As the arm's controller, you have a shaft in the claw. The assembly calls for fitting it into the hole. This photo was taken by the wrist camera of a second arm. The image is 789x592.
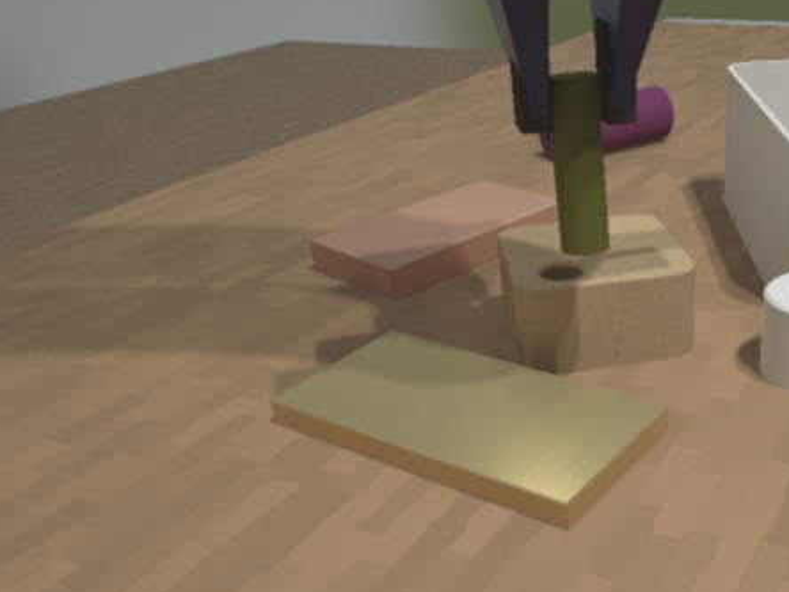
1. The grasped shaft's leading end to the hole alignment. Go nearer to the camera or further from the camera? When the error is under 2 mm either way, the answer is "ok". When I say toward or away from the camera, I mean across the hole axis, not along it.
further

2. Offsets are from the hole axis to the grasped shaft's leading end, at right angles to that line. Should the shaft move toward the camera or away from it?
away

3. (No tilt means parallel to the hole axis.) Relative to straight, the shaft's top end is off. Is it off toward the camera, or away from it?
away

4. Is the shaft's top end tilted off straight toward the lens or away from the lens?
Away from the lens, 4 degrees.
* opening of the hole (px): (561, 270)
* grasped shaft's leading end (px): (585, 248)
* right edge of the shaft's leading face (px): (610, 246)
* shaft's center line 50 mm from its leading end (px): (572, 81)
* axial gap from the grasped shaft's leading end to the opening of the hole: 2.2 cm
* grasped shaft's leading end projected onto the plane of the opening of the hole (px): (588, 311)
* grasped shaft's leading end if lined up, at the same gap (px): (557, 212)
